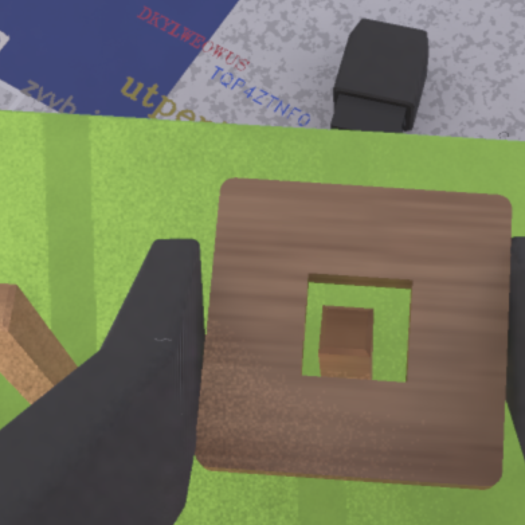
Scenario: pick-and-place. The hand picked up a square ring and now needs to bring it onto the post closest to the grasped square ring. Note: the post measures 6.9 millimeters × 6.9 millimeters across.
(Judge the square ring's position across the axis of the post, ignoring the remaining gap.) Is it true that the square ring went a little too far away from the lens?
No
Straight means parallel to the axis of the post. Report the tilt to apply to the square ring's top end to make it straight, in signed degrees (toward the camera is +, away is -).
-6.3°
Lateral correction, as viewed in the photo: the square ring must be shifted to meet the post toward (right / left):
Left
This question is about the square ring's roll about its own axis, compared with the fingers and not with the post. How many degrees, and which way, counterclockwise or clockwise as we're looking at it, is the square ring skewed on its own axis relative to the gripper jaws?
4.6 degrees clockwise
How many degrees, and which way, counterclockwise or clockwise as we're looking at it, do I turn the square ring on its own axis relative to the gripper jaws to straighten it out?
4.6 degrees counterclockwise
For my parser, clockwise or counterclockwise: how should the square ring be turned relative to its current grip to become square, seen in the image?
counterclockwise
